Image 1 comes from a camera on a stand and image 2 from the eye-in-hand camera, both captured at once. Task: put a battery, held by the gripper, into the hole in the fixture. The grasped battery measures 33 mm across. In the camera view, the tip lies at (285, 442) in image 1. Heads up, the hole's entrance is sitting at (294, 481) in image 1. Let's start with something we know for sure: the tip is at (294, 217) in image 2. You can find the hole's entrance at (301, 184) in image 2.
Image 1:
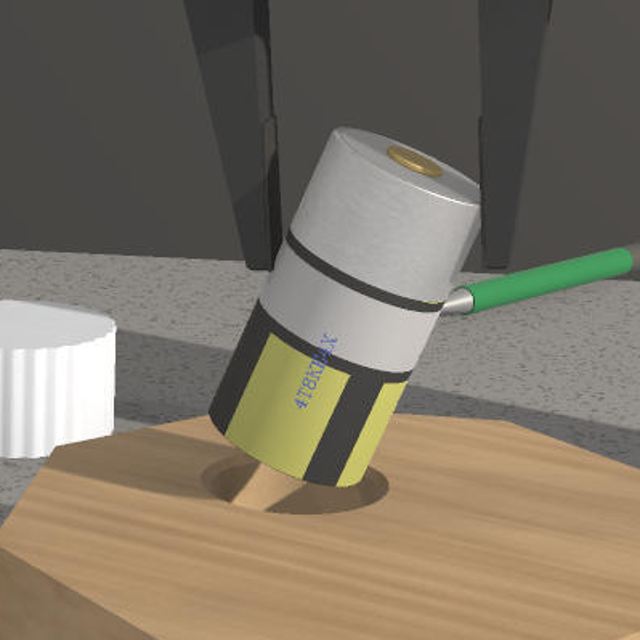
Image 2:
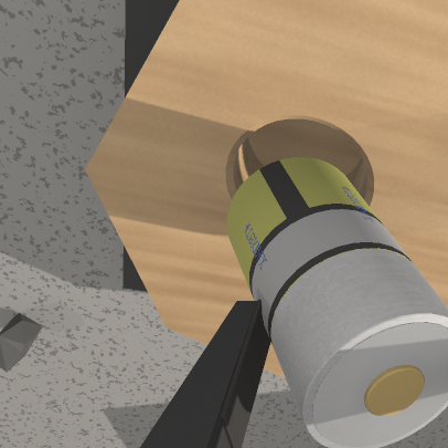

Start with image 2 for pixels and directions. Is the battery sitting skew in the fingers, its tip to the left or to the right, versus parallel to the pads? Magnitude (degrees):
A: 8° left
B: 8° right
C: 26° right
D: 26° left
D
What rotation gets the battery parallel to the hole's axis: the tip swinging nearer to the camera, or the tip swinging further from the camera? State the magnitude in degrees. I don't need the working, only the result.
6° nearer
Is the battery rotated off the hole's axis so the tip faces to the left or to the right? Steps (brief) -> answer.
Tip at (294, 217)
50 mm back along its center line: (370, 348)
If it were straight, that would be at (272, 369)
The difference has a component of 93.6 px to the right
At about 5.36 px/mm, that's 93.6 / 5.36 = 17.5 mm
Its tail end leans asin(17.5 / 50) = 20° that way, so its tip points to the left
Final answer: left
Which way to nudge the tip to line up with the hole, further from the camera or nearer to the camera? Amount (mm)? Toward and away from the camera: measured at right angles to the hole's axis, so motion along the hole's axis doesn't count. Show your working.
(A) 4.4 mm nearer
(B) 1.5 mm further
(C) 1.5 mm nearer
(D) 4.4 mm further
Image 2: tip at (294, 217), hole at (301, 184)
Image 1: tip at (285, 442), hole at (294, 481)
Let g be the gap along the axis, d the offset away from image 2's camera, and s the offset to the right in image 2
s ≈ -0.5 mm
In image 2 it looks 8.5 mm out along the axis: 0.52 g + 0.85 d = 8.5
In image 1 it looks 7.3 mm out along the axis: 0.94 g - 0.3 d - 0.13 s = 7.3
Solving: g = 9.1 mm, d = 4.4 mm
Final answer: A
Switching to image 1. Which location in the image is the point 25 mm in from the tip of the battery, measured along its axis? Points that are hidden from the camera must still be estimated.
(336, 331)
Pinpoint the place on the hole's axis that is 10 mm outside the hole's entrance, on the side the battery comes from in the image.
(297, 432)
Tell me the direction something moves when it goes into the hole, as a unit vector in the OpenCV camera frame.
[-0.04, 0.98, 0.20]
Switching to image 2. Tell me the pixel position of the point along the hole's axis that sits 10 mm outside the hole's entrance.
(298, 205)
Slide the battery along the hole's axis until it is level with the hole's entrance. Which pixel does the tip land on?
(297, 197)
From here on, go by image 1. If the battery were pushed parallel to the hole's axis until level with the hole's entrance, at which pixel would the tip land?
(283, 487)
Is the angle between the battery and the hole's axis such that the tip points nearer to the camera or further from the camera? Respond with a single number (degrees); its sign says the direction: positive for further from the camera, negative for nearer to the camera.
3
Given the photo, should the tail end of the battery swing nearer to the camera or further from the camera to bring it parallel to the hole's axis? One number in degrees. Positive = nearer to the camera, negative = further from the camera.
-3
